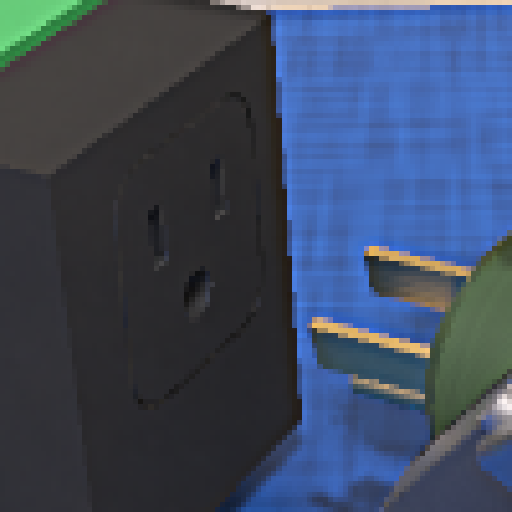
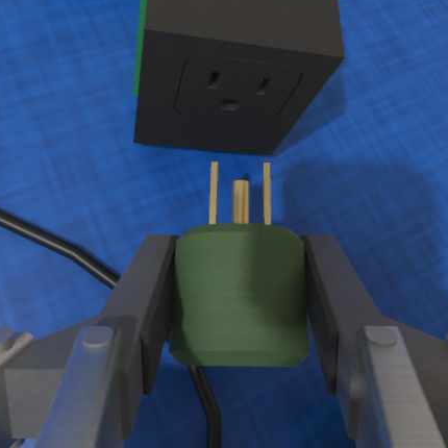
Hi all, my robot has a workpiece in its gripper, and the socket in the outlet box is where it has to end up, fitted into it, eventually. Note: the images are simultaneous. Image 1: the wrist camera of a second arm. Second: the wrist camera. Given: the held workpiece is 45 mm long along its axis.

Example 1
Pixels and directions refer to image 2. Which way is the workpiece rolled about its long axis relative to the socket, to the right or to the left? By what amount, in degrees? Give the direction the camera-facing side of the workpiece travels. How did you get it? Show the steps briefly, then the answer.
Across its tip, its midline runs from (213, 173) to (267, 173)
Matched to the socket, that would run from (213, 170) to (266, 175)
So it's rolled about 14° to the left
Answer: Left, 14°

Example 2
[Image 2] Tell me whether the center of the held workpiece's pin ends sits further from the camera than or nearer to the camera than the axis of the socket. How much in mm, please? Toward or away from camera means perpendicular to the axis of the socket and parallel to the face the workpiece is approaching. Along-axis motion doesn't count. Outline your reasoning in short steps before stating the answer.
Image 2: tip at (240, 173), socket at (234, 94)
Image 1: tip at (349, 337), socket at (193, 250)
Let g be the gap along the axis, d the offset away from image 2's camera, and s the offset to the right in image 2
s ≈ 1.4 mm
In image 2 it looks 20.5 mm out along the axis: 0.86 g + 0.51 d = 20.5
In image 1 it looks 5.6 mm across the axis (down is positive): 0.67 d - 0.74 s = 5.6
Solving: g = 18.0 mm, d = 9.9 mm
Answer: Further, 9.9 mm

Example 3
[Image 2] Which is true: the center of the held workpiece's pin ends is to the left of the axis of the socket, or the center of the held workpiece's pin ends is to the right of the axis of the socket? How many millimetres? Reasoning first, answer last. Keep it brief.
Tip at (240, 173), socket at (234, 94)
Gap along the axis ≈ 18.1 mm
Pushed straight in, it lands at (240, 112)
Its miss has a component of 5.1 px to the right
Scale that way ≈ 3.75 px/mm
Offset = 5.1 / 3.75 = 1.4 mm
Answer: Right, 1.4 mm
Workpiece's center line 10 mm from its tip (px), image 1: (425, 356)
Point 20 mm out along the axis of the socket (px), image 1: (344, 286)
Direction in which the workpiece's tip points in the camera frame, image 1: [-0.88, -0.21, 0.42]
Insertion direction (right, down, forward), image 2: [-0.01, -0.90, 0.44]
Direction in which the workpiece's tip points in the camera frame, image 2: [0.01, -0.90, 0.44]
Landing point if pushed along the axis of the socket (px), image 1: (215, 304)

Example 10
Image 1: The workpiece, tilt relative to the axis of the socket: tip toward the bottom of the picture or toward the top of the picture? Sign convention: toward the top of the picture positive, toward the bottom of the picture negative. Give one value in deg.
0

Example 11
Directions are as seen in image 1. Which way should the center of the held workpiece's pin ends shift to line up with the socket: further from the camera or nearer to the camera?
Nearer

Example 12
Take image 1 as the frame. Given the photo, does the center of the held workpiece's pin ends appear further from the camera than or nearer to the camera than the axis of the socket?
Further

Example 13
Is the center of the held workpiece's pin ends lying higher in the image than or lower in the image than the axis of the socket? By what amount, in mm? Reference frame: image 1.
Lower, 5.5 mm

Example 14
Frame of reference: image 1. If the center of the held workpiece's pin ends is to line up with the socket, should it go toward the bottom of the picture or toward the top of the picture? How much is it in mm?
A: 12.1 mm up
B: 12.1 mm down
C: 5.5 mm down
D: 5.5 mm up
D
